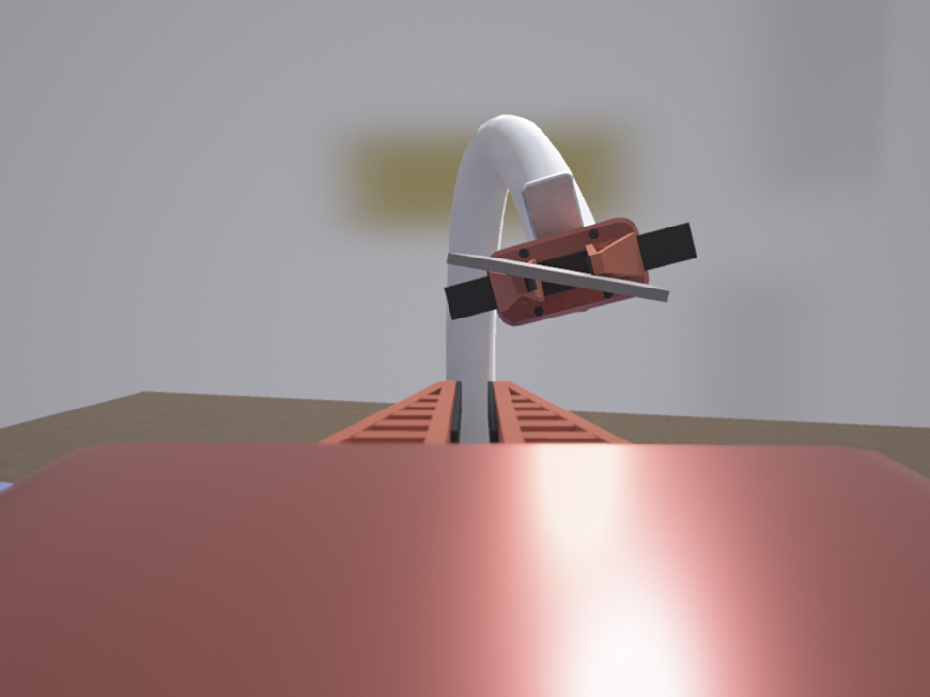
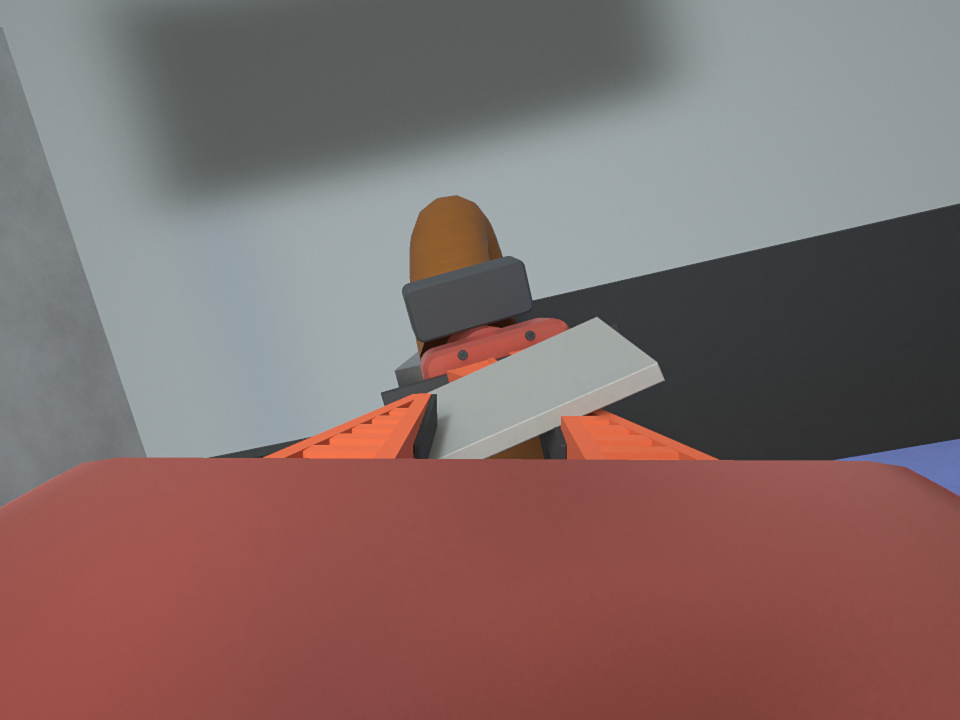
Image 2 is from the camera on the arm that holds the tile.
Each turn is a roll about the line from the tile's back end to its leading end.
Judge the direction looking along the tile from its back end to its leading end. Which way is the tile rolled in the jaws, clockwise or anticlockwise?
Anticlockwise
